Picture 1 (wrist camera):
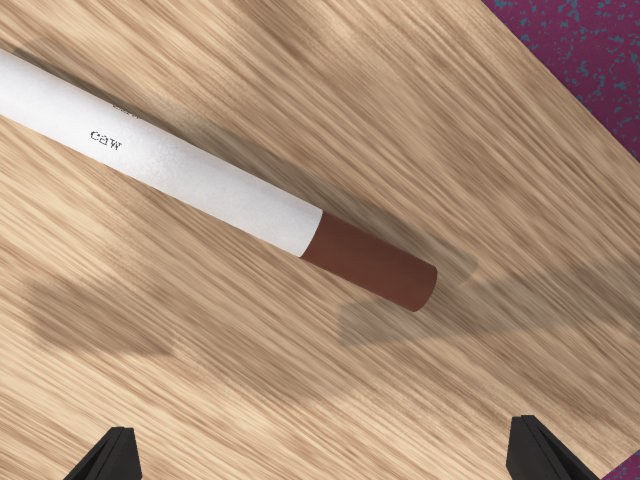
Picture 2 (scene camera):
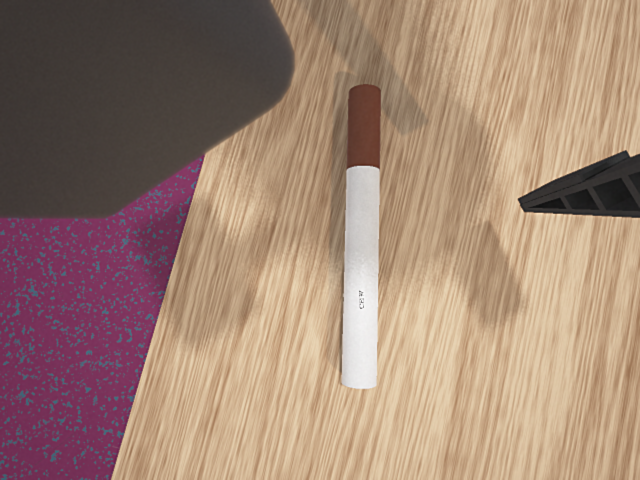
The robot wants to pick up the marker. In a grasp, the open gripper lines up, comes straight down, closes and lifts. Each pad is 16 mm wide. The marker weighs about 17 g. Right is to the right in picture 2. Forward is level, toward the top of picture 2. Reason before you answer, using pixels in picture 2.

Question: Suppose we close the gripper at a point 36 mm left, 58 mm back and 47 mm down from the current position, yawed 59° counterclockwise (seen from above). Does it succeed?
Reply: Open fingertips: [270, 241] and [458, 254]
Their height above the table: 3 mm
Way in: clear.
The fingers overlap it by 13 mm from their tips.
Width at the pads: 16 mm
Once gripped, the pads press on it head-on.
Weight: about 17 g
Center of mass: [361, 231], 7 mm horizontally from the middle of where it's gripped
The pads can hold that.
Answer: Yes
